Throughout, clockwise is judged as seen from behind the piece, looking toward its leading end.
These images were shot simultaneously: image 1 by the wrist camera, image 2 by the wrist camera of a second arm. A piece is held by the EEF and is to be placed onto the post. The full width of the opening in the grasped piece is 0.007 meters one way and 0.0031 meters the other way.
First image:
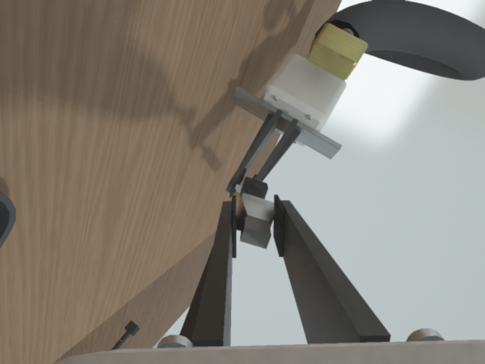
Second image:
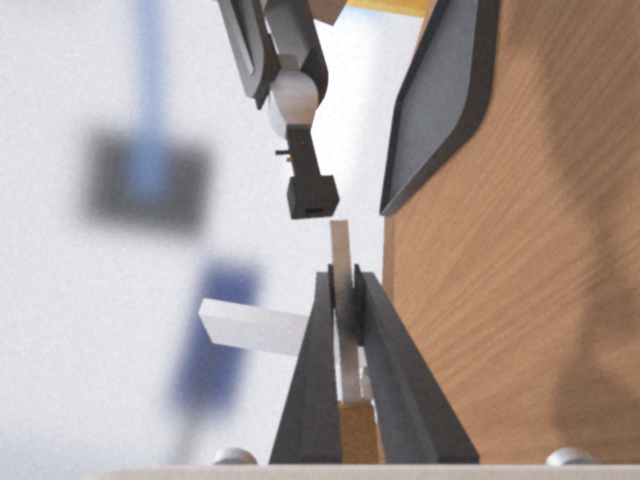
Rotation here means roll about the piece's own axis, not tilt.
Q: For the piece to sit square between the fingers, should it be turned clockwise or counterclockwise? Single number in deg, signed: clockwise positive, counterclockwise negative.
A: -18
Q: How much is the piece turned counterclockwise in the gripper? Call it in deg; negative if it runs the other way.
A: -18
